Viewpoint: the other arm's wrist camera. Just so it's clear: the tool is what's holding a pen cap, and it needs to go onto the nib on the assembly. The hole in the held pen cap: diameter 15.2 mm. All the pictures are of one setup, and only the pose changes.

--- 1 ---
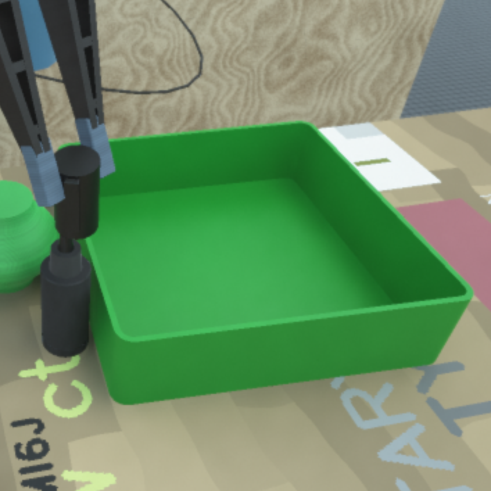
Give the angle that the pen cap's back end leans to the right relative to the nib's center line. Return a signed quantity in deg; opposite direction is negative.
-1
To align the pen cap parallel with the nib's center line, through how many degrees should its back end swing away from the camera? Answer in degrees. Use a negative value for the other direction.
7

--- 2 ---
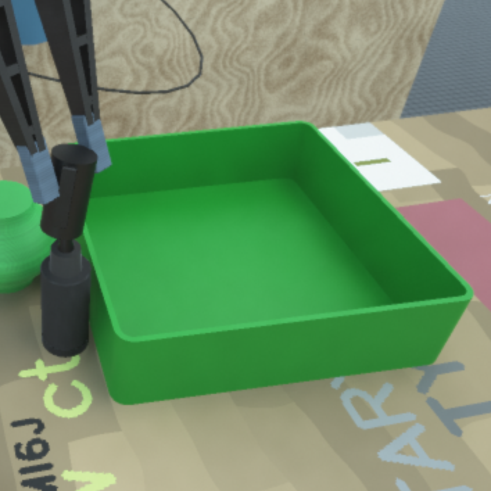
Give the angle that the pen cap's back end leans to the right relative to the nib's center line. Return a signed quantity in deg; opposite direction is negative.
8
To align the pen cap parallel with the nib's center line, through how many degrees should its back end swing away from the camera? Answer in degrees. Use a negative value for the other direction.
-7

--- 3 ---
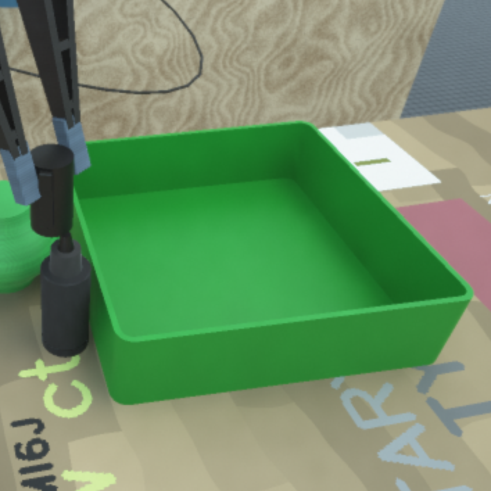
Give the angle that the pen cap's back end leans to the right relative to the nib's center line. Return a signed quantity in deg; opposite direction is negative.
0
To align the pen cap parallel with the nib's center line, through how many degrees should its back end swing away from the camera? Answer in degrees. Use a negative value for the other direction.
0

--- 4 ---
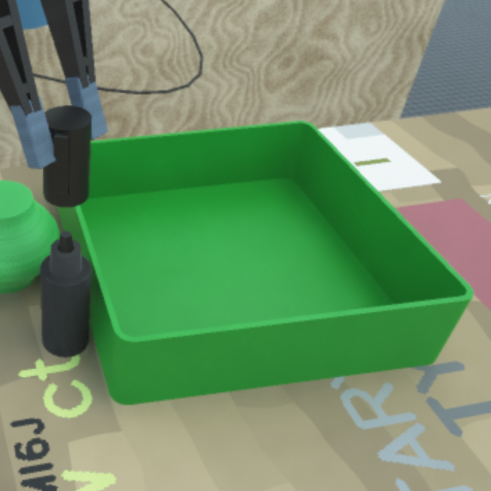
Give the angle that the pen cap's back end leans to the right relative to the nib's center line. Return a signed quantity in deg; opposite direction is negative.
0
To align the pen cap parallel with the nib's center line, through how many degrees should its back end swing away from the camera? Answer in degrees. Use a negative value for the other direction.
0

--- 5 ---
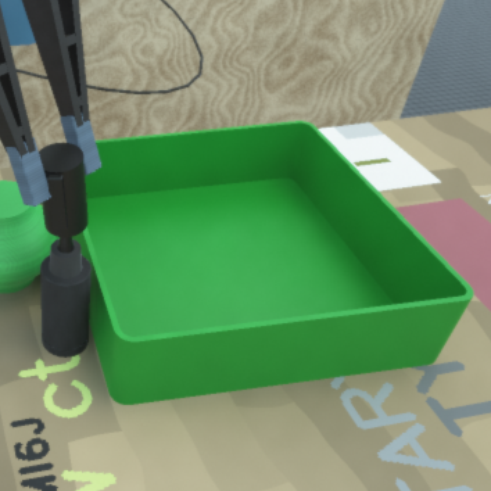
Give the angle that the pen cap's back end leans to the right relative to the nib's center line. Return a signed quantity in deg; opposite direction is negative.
-5
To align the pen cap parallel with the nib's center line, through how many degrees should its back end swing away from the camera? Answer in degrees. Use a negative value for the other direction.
5

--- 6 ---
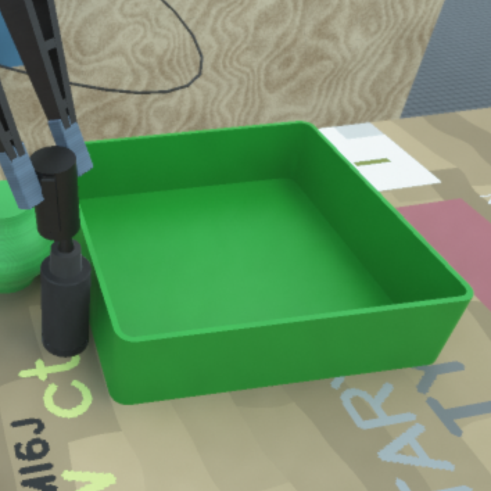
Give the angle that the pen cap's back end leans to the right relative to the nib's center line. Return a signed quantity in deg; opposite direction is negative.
-4
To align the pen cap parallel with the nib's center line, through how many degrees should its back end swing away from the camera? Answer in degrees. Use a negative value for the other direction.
3

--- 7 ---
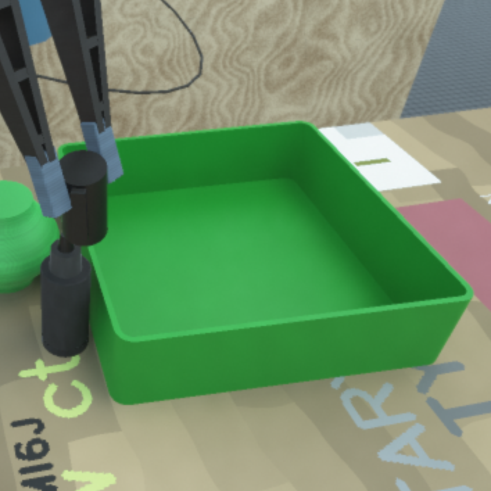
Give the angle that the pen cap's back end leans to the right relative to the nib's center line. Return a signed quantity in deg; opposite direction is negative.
-3
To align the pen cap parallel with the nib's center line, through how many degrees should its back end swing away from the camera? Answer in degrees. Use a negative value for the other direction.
11
